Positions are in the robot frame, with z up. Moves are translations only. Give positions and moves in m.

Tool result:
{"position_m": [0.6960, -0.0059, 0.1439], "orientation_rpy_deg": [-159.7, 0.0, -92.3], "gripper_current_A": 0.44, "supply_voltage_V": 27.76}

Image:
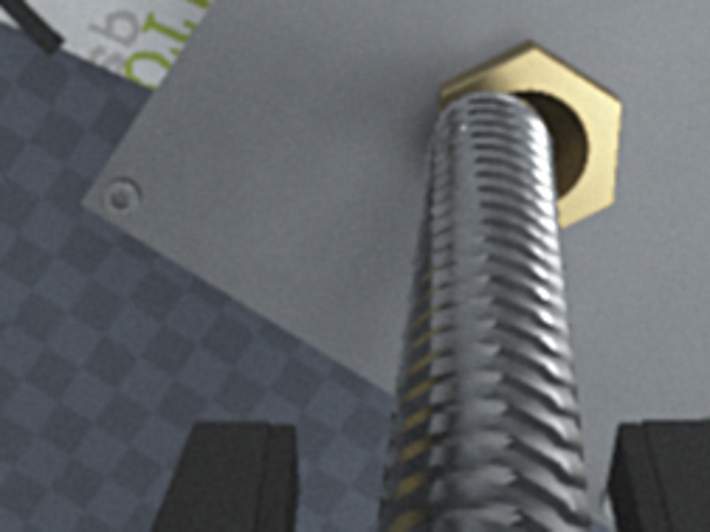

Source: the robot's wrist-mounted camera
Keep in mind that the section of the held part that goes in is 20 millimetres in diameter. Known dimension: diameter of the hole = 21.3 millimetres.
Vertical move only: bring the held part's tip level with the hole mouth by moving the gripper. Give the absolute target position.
[0.6960, -0.0059, 0.1390]
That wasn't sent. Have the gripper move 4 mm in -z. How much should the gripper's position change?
[0.0000, 0.0000, -0.0040]
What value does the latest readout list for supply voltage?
27.76 V
